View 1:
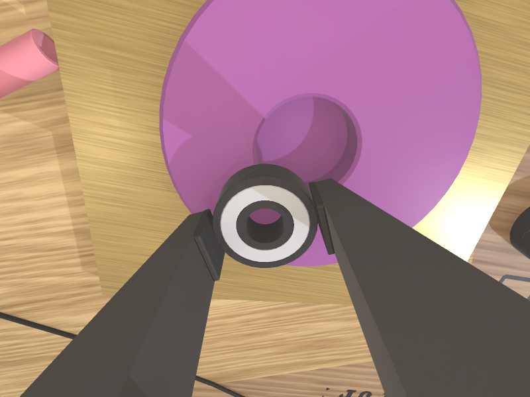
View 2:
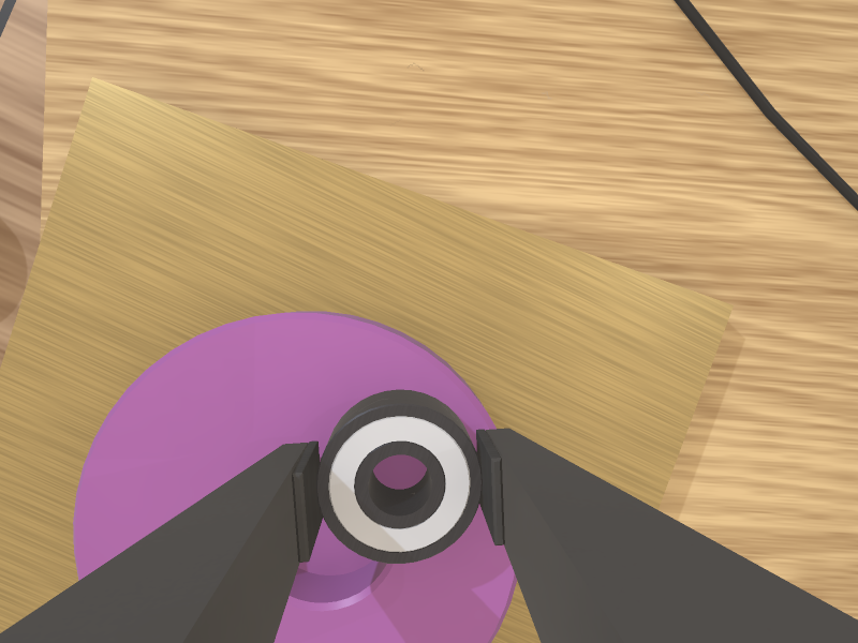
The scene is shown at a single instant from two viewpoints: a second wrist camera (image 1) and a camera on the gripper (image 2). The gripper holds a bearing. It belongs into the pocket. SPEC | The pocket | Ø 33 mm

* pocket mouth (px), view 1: [307, 151]
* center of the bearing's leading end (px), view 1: [265, 208]
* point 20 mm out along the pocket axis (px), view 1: [321, 175]
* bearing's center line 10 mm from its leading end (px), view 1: [265, 223]
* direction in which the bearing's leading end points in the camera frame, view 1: [0.00, -0.43, 0.90]
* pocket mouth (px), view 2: [320, 534]
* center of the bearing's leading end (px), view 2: [400, 462]
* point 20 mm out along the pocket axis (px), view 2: [298, 588]
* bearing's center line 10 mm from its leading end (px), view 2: [400, 481]
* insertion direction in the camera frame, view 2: [-0.03, -0.04, 1.00]
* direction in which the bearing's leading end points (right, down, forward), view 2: [-0.06, -0.09, 0.99]
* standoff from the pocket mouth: 1.1 mm
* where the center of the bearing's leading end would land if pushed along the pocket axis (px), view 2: [400, 460]
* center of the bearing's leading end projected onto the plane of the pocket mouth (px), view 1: [264, 207]
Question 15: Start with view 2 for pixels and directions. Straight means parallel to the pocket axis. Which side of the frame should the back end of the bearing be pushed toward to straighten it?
Left
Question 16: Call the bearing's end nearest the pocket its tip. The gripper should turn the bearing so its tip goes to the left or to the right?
So the tip goes to the right.
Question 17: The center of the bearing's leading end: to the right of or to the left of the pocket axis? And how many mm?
right, 12.5 mm
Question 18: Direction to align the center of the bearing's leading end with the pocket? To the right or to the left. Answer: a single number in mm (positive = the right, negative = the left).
-12.5
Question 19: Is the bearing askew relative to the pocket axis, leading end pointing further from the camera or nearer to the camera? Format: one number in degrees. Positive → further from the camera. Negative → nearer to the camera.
-2
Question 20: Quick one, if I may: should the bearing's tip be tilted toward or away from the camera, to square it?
Away
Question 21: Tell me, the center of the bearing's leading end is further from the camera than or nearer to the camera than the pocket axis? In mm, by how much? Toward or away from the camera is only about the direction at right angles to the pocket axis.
nearer, 20.9 mm
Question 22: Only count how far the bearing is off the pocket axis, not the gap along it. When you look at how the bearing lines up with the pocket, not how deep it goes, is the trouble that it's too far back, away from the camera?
No
